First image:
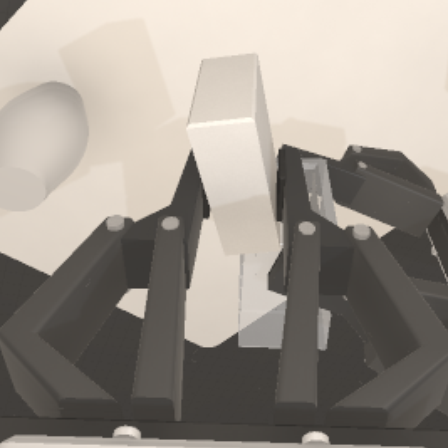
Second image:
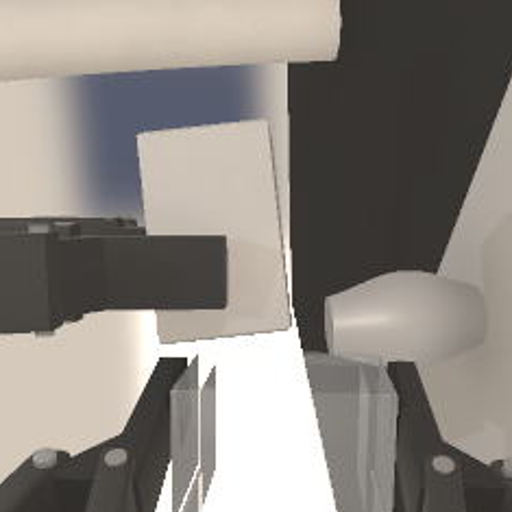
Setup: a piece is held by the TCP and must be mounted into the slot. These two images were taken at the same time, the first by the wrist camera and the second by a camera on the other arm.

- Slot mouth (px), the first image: (288, 195)
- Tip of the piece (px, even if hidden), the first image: (254, 213)
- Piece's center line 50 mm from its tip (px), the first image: (230, 110)
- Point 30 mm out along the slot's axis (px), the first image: (293, 135)
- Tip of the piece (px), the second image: (229, 336)
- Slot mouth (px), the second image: (287, 369)
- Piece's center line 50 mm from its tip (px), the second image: (211, 168)
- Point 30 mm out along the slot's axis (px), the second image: (289, 260)
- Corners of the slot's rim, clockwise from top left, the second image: (216, 355), (361, 358), (369, 386), (200, 382)
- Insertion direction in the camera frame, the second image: [-0.02, 0.99, 0.15]
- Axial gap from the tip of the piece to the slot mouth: 5.5 mm
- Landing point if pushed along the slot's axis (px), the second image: (229, 354)
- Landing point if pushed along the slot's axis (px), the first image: (253, 223)

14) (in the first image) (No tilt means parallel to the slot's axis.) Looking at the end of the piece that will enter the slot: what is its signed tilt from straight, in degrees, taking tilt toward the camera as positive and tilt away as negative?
-8°

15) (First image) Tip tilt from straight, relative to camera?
8° away from the camera.

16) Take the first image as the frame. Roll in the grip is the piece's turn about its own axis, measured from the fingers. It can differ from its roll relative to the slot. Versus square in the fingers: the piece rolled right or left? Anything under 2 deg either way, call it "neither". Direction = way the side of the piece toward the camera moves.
neither

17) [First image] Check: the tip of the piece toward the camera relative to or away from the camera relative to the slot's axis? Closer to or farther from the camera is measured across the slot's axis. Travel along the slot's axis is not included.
Toward

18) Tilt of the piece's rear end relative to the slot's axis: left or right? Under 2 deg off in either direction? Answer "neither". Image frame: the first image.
Left

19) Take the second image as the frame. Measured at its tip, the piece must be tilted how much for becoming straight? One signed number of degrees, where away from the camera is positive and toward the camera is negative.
+11°
